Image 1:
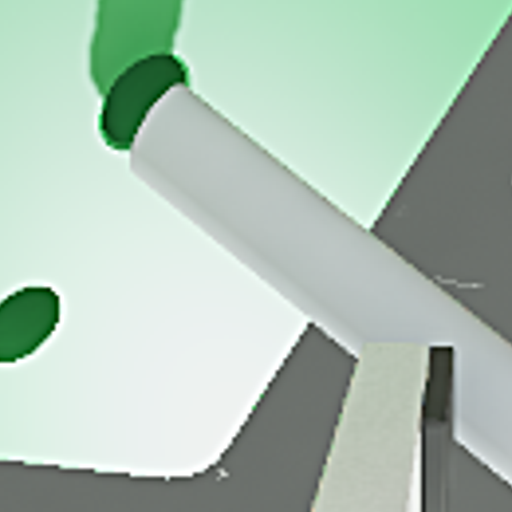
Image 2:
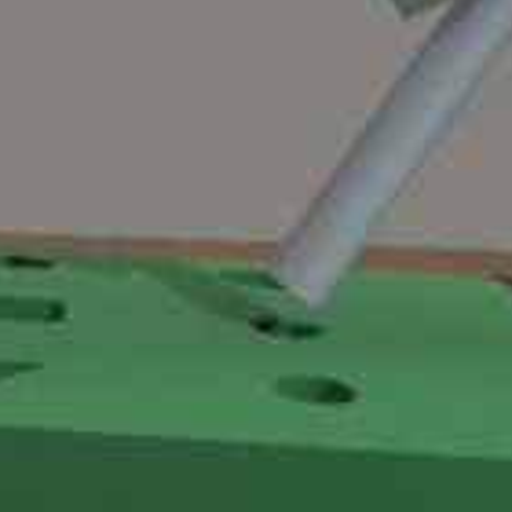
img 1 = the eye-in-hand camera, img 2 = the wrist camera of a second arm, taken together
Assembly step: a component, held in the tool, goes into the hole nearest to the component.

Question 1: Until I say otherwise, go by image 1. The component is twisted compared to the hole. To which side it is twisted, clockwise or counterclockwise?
Counterclockwise
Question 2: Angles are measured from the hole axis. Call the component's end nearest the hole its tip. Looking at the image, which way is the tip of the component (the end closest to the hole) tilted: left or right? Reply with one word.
left
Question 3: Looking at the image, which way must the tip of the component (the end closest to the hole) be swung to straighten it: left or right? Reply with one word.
right
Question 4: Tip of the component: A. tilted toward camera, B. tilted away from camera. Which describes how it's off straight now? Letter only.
A
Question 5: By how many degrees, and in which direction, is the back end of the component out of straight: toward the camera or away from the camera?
20.9°, away from the camera
